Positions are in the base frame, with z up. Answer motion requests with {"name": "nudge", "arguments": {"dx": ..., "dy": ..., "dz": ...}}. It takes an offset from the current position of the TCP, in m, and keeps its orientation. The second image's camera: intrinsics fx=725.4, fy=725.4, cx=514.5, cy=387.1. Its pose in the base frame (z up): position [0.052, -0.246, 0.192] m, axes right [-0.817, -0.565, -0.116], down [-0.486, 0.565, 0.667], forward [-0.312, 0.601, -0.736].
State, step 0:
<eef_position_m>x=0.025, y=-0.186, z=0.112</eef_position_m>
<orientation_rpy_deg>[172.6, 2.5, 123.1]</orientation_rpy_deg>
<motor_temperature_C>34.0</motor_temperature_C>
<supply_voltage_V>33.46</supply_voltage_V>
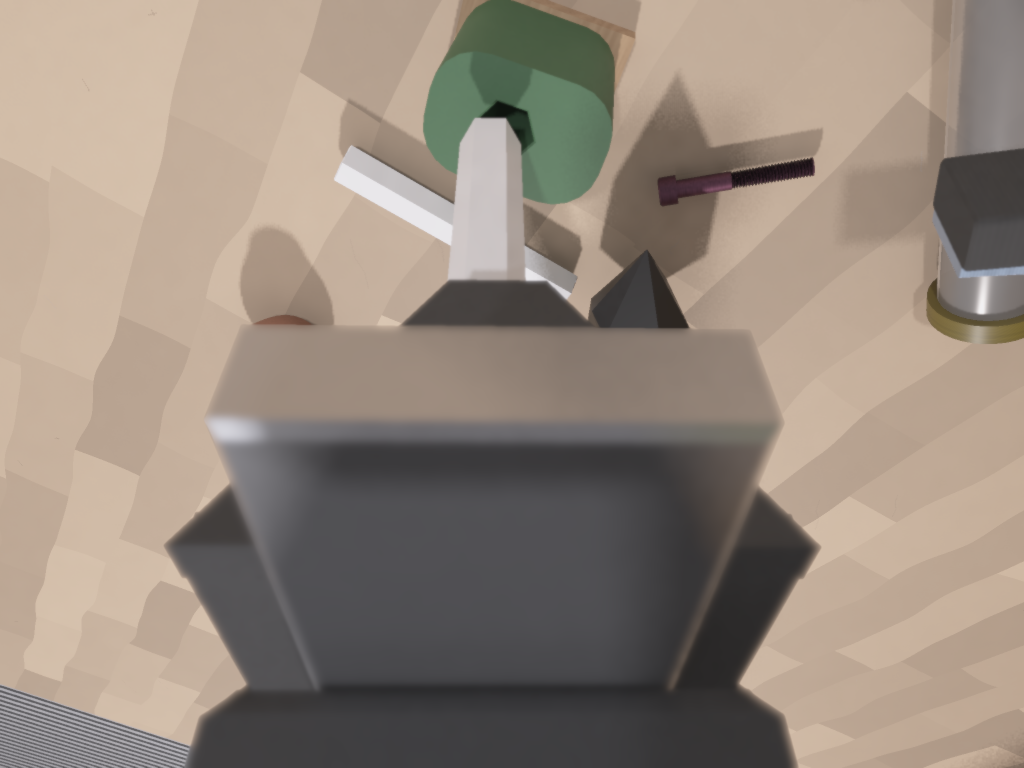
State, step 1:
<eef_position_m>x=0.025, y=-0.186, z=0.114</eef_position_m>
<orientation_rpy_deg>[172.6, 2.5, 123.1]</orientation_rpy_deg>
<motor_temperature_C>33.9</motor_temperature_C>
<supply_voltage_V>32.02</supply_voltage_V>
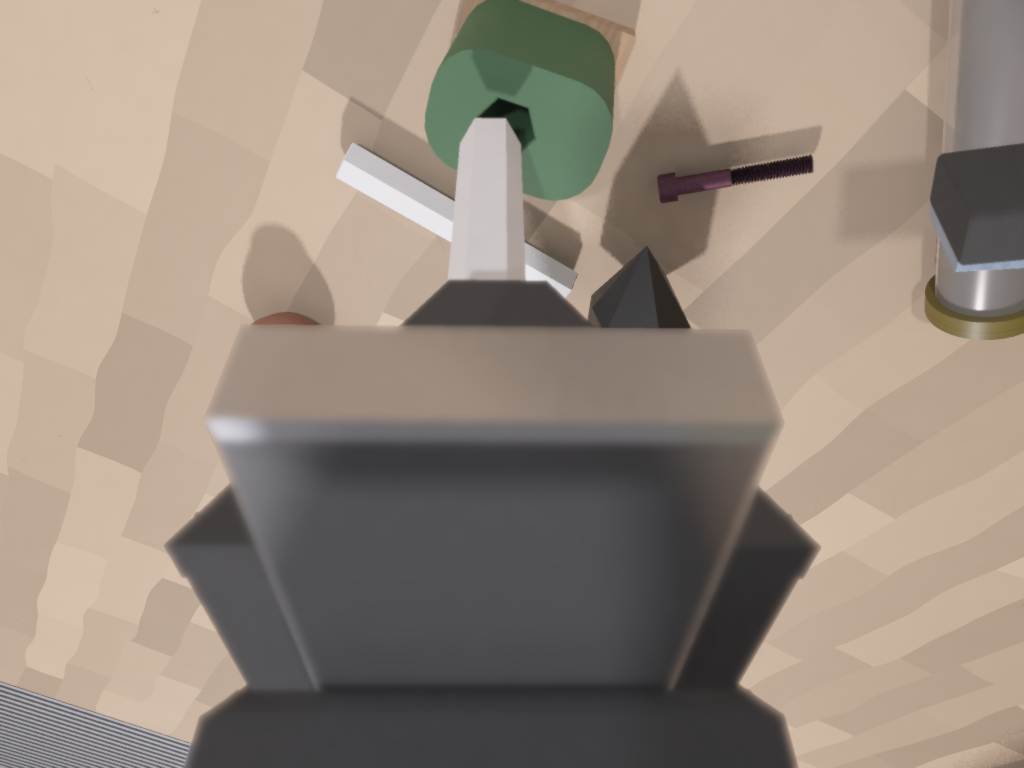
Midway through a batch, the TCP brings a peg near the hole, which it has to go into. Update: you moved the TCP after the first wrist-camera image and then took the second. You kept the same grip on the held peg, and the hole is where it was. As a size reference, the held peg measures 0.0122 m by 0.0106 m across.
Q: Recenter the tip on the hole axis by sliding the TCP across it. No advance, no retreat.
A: {"name": "nudge", "arguments": {"dx": -0.002, "dy": -0.001, "dz": 0.000}}
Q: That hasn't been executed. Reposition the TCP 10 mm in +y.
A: {"name": "nudge", "arguments": {"dx": 0.000, "dy": 0.010, "dz": 0.000}}
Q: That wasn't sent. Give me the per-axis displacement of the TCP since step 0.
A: x=0.000, y=0.000, z=0.002
